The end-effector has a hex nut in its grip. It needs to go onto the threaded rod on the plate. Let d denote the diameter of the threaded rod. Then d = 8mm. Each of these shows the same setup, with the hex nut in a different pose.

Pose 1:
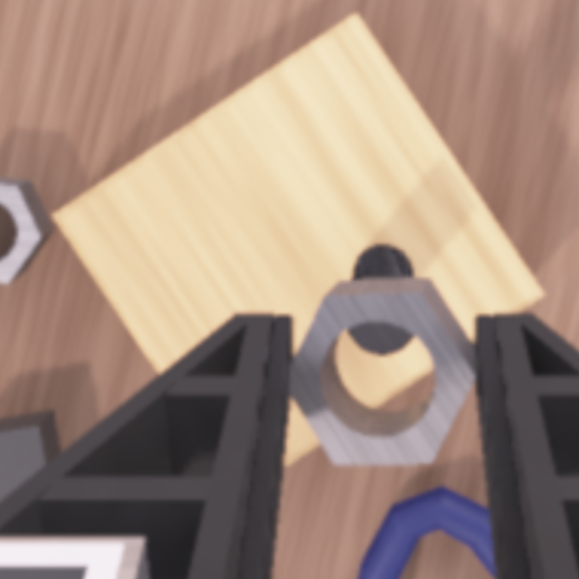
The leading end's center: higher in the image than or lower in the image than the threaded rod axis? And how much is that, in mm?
4 mm higher

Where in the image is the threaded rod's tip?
[382, 320]

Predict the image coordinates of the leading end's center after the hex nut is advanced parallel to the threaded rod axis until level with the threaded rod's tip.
[388, 285]

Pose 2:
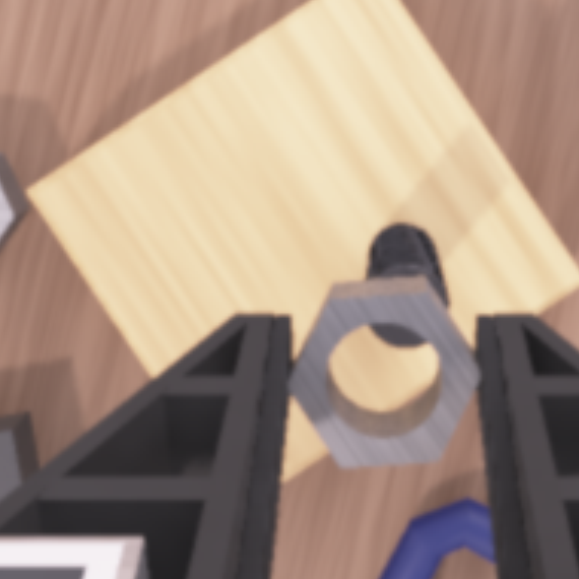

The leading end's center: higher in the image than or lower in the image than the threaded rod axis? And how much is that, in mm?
2 mm lower

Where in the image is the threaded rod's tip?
[406, 307]

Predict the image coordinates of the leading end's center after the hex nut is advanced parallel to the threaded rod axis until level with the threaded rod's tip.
[384, 326]

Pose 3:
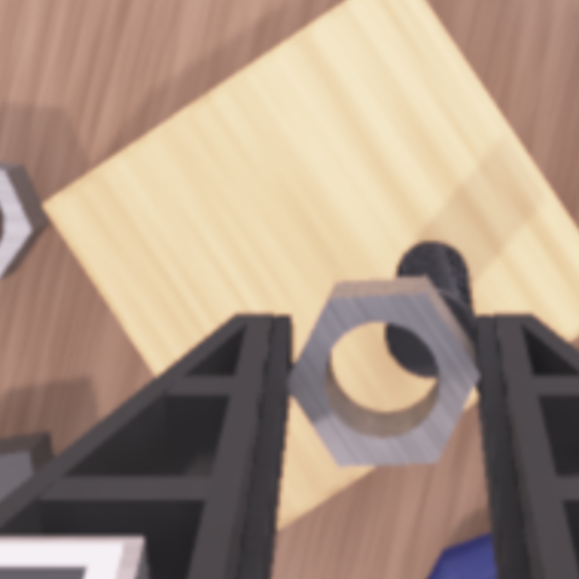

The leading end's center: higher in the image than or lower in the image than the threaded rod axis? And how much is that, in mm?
1 mm lower

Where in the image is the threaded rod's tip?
[430, 334]

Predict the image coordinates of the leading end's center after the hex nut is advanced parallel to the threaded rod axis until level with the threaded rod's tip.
[388, 344]

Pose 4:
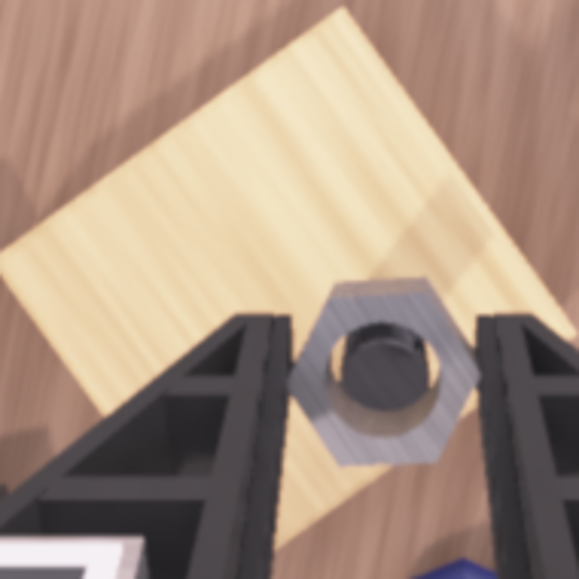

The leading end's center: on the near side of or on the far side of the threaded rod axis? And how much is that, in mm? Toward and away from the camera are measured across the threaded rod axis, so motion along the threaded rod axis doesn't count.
4 mm to the near side

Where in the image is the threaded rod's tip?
[384, 385]

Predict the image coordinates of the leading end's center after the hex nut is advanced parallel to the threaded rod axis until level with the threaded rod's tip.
[385, 341]

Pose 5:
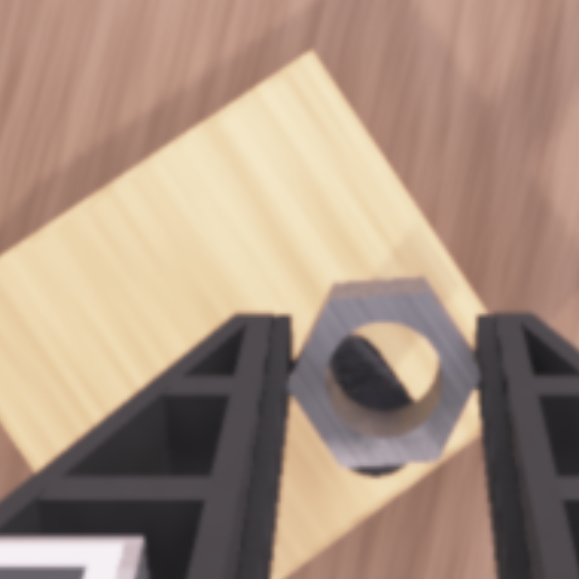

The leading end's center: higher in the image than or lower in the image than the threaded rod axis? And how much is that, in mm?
6 mm higher

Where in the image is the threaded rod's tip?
[377, 430]

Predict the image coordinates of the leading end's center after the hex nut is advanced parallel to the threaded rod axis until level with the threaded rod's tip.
[382, 354]

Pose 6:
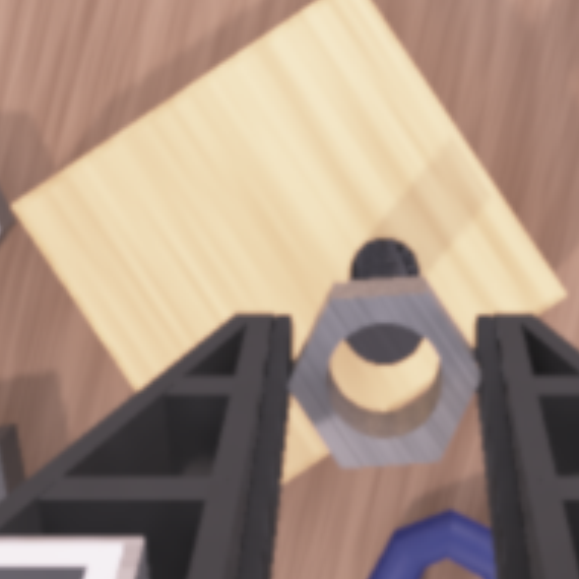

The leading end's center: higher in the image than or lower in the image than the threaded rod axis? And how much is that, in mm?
0 mm

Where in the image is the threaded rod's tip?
[384, 324]

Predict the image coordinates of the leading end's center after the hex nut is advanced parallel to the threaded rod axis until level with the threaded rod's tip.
[384, 324]
